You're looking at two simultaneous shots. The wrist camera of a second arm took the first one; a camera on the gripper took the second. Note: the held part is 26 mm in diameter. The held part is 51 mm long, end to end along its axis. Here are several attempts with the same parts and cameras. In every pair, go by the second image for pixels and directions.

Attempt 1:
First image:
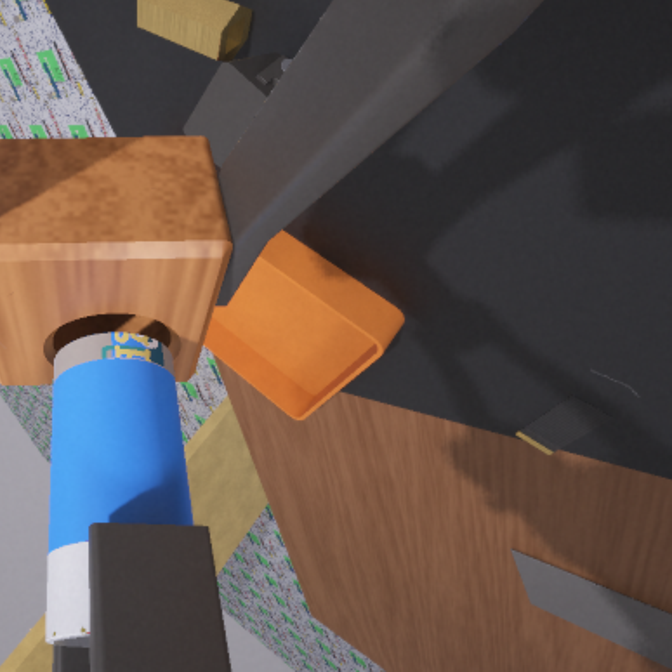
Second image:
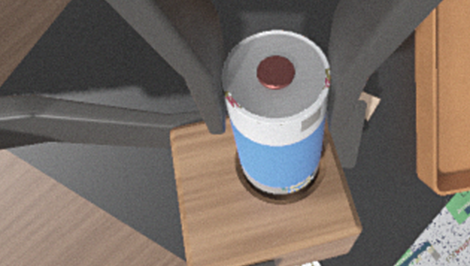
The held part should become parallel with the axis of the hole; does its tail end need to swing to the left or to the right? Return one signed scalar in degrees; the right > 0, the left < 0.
1

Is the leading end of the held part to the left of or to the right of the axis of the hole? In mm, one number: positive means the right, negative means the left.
-0.2

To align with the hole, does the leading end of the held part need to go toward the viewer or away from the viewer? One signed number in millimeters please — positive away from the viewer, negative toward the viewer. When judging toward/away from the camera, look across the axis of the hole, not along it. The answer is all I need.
0.0

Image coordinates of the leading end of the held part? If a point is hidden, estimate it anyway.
[280, 155]

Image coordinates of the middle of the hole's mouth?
[281, 158]

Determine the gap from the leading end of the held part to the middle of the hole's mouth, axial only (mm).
3.1 mm

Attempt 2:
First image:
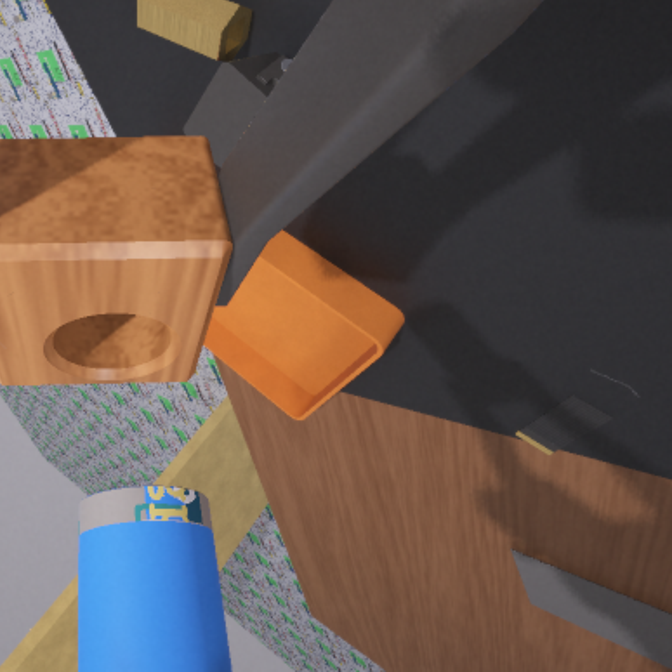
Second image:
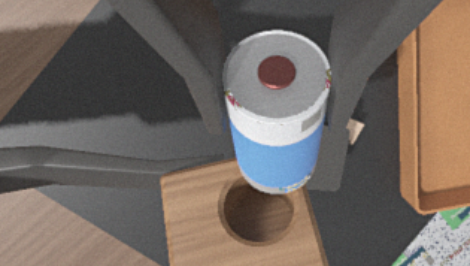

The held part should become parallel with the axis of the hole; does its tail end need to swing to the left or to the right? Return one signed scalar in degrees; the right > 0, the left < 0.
0

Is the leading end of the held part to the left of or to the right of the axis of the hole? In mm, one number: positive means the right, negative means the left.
7.4

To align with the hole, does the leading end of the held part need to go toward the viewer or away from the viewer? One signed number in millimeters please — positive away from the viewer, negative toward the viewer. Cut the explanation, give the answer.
-6.6

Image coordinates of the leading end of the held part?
[277, 155]

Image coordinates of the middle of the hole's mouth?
[258, 203]

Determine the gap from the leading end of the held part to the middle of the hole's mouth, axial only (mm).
29.9 mm

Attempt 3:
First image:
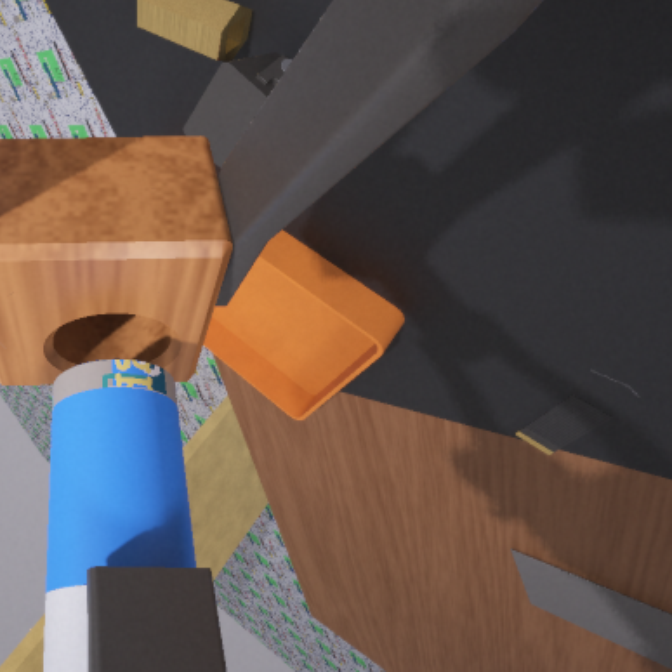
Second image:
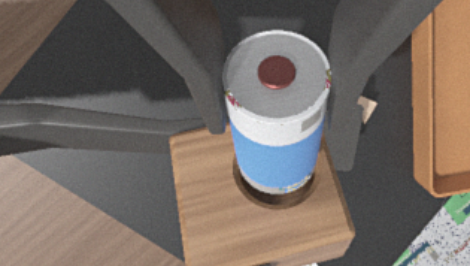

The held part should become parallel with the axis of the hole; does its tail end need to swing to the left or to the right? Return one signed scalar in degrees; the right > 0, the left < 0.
0

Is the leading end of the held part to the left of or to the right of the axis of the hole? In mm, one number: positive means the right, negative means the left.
0.0

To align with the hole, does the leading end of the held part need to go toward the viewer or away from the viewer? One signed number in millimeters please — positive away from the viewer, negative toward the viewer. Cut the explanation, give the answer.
0.0

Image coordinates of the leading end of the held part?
[277, 155]

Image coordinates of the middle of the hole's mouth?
[277, 164]

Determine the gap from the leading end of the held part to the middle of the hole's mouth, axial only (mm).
8.6 mm

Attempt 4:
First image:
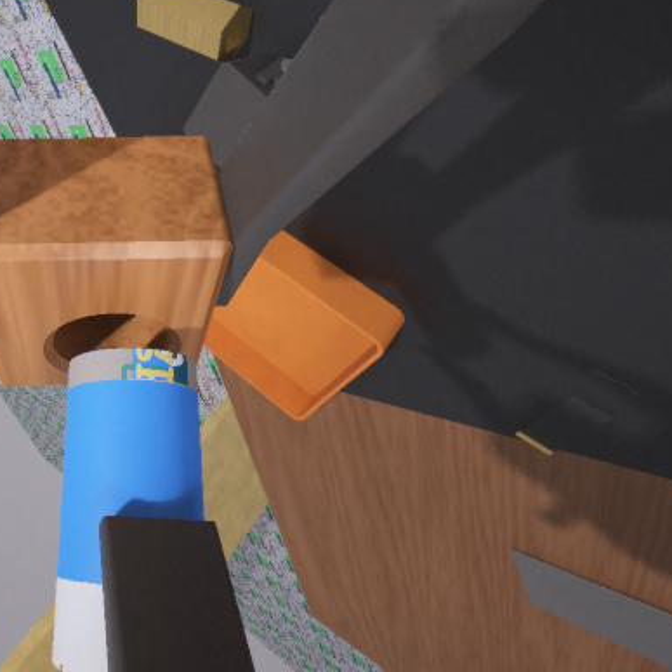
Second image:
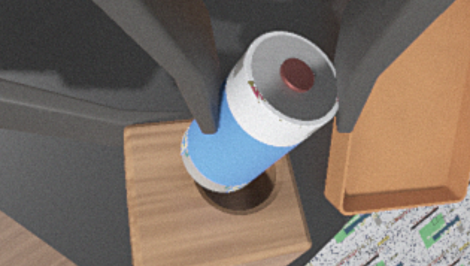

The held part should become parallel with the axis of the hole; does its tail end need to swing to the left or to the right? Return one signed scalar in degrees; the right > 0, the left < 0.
-11

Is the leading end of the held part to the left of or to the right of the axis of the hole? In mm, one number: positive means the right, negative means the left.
-7.7

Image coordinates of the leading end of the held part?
[220, 152]

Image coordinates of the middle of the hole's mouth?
[239, 168]

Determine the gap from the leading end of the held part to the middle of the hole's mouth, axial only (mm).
7.2 mm
